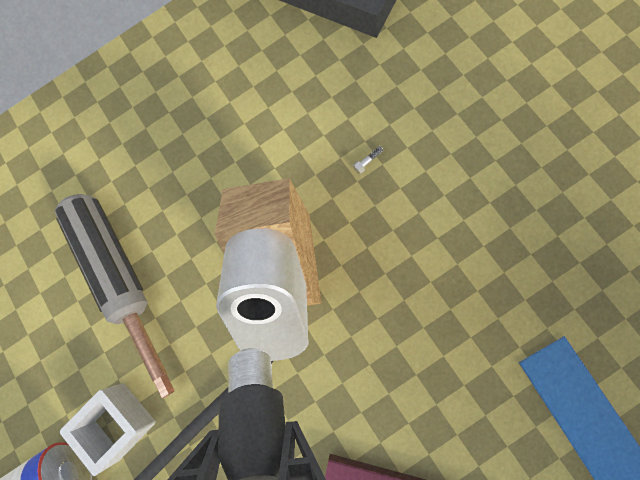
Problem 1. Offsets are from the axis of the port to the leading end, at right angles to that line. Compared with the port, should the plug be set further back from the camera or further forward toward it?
Further back
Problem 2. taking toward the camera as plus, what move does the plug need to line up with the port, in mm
-2.8 mm
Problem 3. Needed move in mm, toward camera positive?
-2.8 mm
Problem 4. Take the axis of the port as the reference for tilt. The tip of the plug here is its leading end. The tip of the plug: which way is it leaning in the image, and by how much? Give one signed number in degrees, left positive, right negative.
6°
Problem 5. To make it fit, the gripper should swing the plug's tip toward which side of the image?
Right
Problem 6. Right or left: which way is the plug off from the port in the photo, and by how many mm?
Left, 1.0 mm
